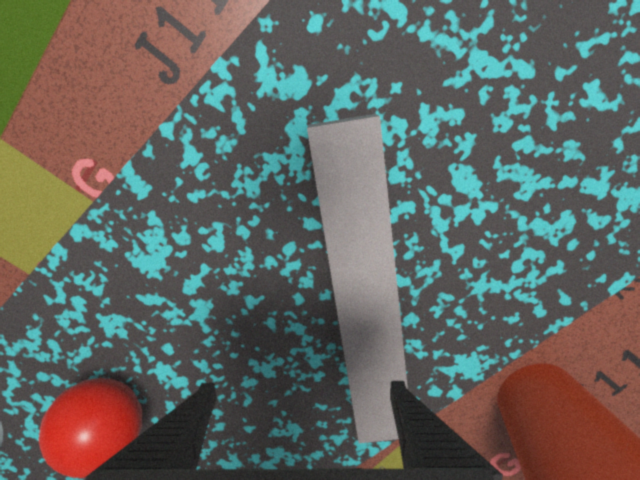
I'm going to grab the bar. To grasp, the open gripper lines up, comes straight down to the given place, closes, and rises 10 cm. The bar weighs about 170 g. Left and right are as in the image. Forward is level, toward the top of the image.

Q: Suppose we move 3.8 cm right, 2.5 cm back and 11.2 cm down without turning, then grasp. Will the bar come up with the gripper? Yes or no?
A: Yes
